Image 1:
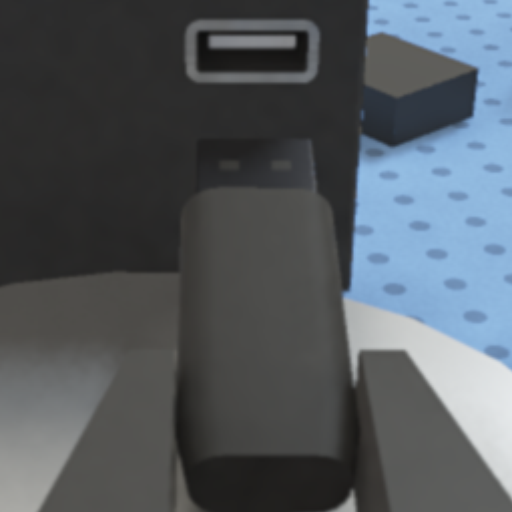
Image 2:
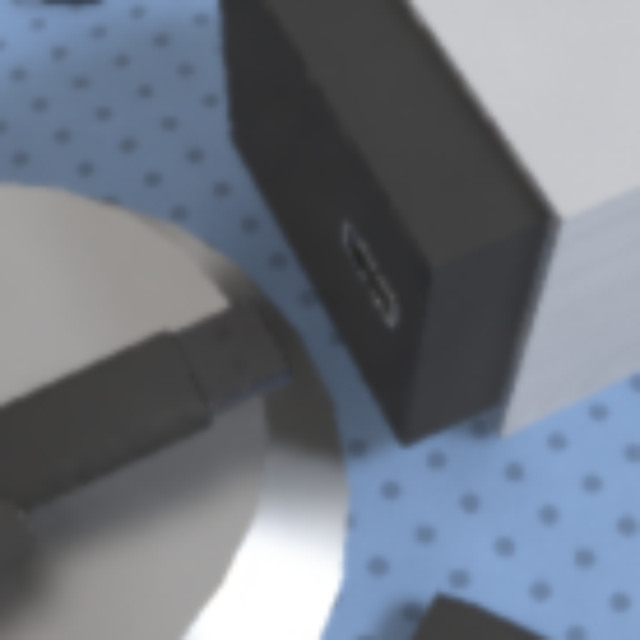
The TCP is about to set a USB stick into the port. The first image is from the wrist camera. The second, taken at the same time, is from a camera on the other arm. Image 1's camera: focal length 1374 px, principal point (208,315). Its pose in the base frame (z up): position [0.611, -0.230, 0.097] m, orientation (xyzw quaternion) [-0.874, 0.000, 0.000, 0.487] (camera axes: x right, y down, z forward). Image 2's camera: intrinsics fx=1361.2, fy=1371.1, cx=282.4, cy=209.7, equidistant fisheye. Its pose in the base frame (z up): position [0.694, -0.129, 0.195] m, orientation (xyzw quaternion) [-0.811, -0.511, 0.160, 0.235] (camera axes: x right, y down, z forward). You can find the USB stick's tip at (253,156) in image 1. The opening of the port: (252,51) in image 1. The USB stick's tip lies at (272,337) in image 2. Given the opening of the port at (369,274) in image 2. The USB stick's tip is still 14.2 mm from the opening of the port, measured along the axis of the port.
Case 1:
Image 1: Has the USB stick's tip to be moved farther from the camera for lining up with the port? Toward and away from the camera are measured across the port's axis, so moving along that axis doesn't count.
No
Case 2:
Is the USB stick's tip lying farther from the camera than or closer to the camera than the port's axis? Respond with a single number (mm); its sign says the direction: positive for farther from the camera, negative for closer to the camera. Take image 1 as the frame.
6.3
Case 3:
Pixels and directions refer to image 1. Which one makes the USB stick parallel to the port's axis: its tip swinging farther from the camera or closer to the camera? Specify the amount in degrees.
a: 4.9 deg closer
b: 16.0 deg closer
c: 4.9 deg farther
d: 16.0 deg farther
c
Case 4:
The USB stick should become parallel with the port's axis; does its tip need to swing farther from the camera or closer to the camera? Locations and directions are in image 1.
Farther
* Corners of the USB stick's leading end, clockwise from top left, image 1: (197,137), (311,137), (309,174), (197,174)
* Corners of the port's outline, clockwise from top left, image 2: (348,226), (393,302), (391,322), (347,247)
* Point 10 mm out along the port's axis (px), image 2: (301,303)
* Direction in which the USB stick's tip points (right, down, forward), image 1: [0.00, -0.60, 0.80]
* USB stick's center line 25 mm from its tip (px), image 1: (260,294)
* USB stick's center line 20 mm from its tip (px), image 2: (136,401)
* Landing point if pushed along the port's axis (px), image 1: (250,103)
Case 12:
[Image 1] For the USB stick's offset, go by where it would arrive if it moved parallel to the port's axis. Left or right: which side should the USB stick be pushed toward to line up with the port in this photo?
right
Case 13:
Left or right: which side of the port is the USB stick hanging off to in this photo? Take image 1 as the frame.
left
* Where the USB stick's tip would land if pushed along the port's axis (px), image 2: (367,297)
